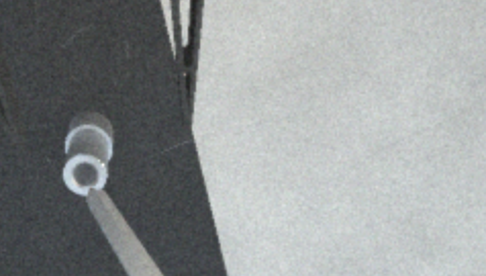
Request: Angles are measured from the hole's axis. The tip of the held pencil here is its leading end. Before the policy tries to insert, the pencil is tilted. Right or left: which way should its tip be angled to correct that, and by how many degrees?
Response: Right, 13 degrees

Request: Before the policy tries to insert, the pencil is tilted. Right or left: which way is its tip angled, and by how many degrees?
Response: Left, 13 degrees

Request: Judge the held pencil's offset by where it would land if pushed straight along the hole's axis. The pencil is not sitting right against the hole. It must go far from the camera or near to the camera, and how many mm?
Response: Near to the camera, by 1.9 mm.

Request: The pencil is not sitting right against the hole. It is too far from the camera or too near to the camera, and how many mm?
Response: Too far from the camera, by 1.9 mm.

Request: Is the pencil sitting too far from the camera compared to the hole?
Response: Yes

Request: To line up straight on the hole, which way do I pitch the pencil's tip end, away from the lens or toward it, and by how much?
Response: Toward the lens, 7°

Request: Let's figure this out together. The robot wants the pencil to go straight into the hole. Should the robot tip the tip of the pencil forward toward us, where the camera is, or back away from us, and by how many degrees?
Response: Forward toward us, 7 degrees.

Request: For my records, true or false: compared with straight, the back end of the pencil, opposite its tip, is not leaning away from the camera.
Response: True

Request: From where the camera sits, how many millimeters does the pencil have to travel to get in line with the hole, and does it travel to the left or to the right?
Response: 3.3 mm, to the left

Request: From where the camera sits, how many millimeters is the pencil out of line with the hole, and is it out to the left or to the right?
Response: 3.3 mm, to the right

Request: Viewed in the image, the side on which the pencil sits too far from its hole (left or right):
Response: Right
